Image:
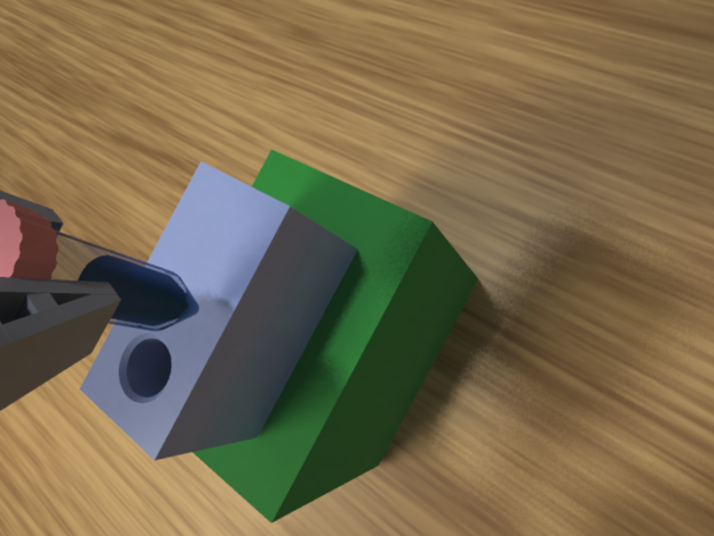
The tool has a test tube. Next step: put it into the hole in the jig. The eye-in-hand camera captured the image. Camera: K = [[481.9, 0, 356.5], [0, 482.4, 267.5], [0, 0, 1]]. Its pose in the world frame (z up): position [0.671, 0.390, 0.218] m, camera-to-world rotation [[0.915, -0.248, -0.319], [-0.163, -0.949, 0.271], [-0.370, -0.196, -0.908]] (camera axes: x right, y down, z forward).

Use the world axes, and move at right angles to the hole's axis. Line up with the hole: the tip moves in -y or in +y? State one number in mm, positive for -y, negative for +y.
8.9

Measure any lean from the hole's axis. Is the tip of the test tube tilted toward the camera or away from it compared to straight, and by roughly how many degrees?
Away from the camera, 5°

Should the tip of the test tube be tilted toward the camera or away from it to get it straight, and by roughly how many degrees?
Toward the camera, 5°

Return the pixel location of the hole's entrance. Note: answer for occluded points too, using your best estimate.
(144, 367)

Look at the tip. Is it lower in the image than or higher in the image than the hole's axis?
Higher

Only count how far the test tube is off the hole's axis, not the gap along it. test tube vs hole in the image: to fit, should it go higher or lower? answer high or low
low

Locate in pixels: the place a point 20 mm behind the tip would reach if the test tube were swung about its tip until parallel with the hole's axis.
(115, 294)

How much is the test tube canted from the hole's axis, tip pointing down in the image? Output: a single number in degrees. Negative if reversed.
2

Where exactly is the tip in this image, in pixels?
(193, 308)

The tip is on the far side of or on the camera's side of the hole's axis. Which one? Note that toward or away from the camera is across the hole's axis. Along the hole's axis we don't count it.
Camera's side

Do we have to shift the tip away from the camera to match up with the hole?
Yes

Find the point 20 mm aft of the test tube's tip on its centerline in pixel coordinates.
(123, 290)

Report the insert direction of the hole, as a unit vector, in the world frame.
[0.00, 0.00, -1.00]

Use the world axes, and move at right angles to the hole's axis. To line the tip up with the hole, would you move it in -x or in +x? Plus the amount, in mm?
18.9 mm -x

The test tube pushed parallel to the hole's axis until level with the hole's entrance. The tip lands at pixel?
(208, 311)

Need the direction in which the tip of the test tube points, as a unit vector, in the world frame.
[-0.09, -0.02, -1.00]

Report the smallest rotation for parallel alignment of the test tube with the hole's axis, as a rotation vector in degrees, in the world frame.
[1, -5, 0]

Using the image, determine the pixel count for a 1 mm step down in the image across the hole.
4.5

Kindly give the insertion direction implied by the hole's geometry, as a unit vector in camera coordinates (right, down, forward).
[0.37, 0.20, 0.91]

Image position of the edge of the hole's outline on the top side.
(149, 338)

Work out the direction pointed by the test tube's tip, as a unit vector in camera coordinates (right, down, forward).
[0.29, 0.23, 0.93]

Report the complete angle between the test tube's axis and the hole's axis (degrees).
5
